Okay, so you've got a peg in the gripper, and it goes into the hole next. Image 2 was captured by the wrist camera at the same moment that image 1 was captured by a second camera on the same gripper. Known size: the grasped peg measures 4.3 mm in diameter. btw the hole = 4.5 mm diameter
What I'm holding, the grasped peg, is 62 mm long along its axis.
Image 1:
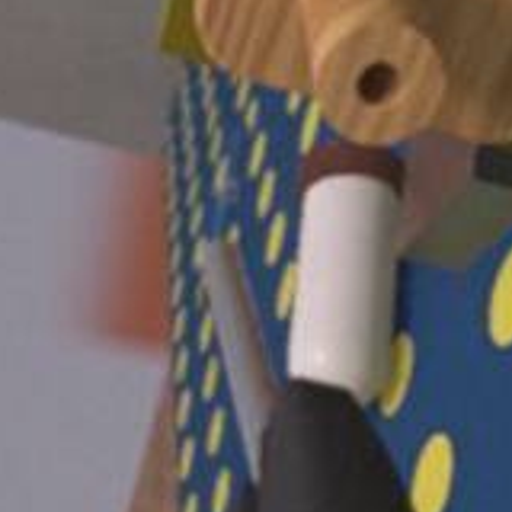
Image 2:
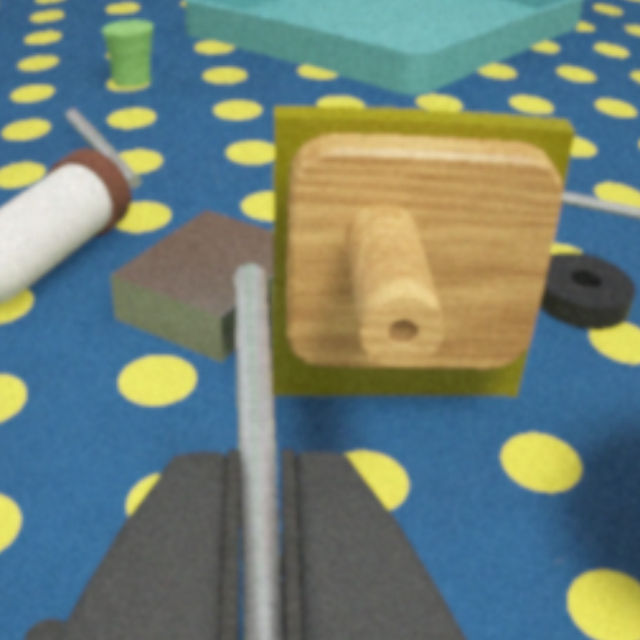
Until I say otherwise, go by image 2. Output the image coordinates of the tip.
(250, 275)
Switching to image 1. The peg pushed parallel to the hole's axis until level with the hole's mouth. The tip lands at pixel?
(219, 253)
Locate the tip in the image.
(219, 255)
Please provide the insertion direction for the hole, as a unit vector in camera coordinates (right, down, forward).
[-0.07, -0.69, 0.72]
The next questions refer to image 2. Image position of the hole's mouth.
(403, 332)
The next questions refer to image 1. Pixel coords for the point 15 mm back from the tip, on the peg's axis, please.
(241, 338)
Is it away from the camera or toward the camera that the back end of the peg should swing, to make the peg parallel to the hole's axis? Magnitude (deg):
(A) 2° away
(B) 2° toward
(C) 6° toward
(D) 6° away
B
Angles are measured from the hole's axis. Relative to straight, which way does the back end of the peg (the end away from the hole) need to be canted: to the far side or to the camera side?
Camera side
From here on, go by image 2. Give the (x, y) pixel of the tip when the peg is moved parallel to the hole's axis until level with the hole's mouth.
(250, 274)
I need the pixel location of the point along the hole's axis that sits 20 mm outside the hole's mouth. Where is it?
(421, 421)
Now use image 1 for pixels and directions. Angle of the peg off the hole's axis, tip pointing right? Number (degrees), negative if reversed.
-7
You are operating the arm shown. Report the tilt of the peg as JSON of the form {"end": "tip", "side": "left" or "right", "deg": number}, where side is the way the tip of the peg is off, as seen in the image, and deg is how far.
{"end": "tip", "side": "left", "deg": 7}
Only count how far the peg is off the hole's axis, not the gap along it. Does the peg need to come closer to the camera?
Yes.
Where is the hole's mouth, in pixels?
(380, 85)
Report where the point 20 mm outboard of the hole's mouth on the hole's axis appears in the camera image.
(406, 188)
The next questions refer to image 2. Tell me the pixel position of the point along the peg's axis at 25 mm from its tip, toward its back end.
(255, 407)
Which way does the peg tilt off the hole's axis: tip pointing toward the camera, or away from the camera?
toward
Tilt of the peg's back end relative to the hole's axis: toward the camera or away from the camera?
away
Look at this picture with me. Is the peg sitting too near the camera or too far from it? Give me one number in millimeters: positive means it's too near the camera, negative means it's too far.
+13.5 mm
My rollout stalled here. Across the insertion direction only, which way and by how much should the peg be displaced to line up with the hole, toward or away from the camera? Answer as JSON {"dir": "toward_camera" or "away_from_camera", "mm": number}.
{"dir": "away_from_camera", "mm": 13.5}
